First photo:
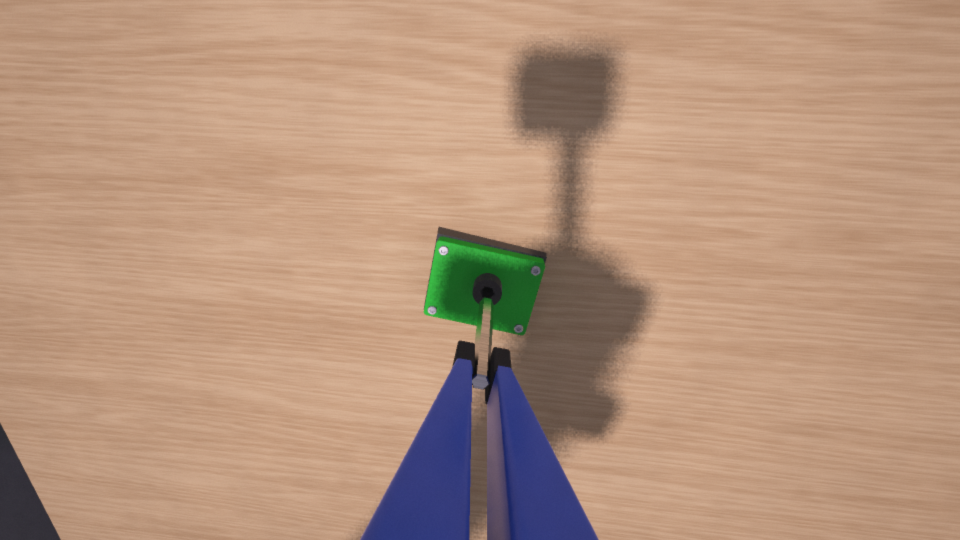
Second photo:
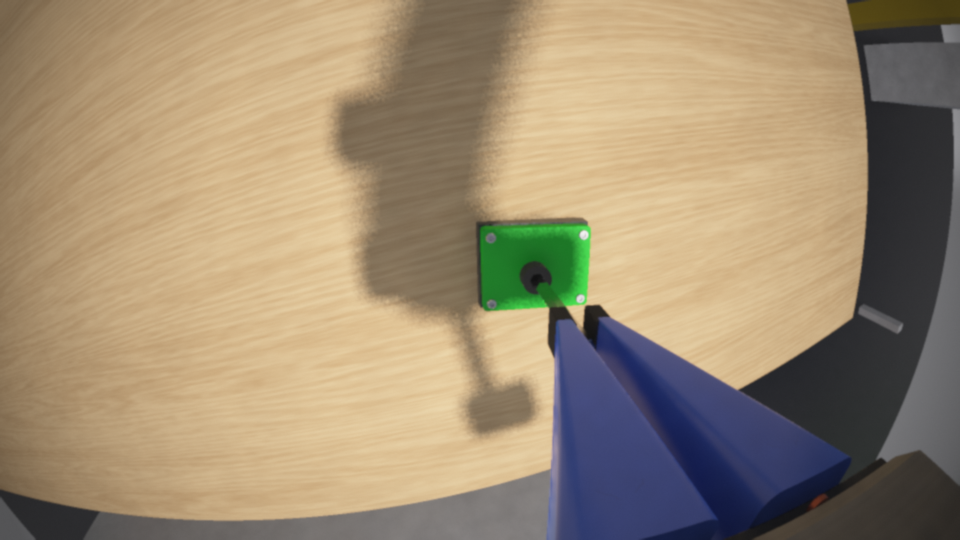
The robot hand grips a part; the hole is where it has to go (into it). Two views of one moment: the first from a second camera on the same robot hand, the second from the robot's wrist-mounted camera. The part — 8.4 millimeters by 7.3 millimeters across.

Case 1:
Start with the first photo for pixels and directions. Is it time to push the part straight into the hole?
Yes. It's lined up and straight, so slide it straight in.
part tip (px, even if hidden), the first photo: (486, 303)
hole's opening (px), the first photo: (487, 293)
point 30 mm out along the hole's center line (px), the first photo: (485, 316)
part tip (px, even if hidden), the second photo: (543, 288)
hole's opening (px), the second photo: (537, 280)
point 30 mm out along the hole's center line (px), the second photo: (550, 298)
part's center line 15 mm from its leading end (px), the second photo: (549, 297)
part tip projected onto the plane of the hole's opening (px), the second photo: (537, 280)
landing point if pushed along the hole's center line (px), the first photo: (487, 293)
